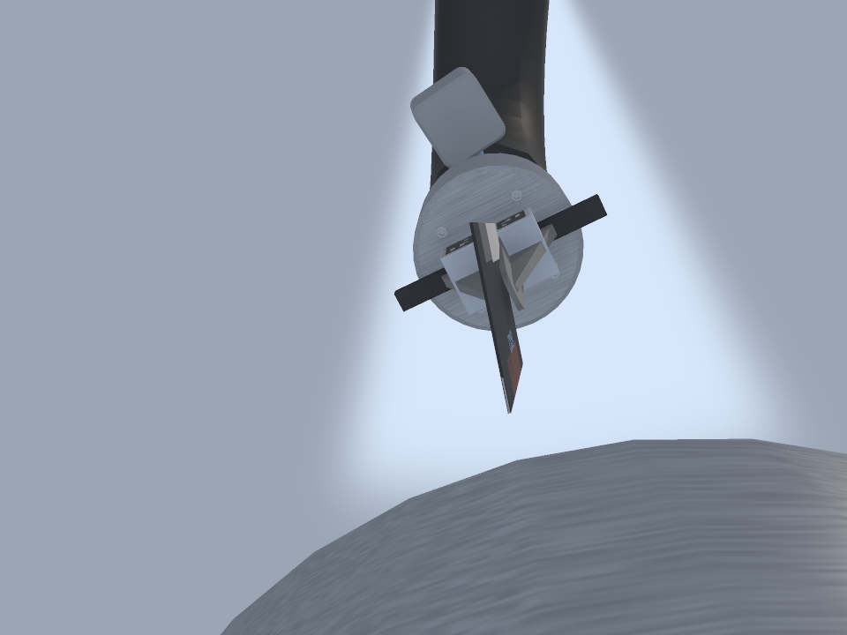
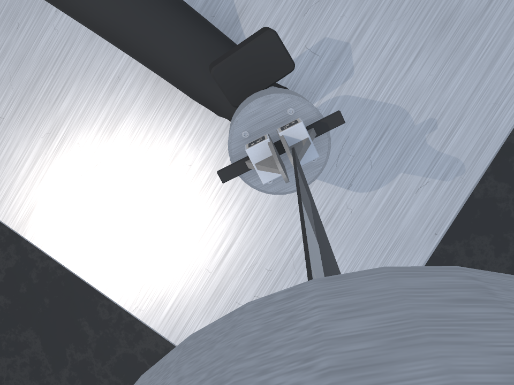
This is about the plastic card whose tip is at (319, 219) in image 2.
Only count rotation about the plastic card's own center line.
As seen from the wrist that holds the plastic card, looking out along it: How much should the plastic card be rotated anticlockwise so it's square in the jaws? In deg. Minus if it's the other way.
-14
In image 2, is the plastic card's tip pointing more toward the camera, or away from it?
Away
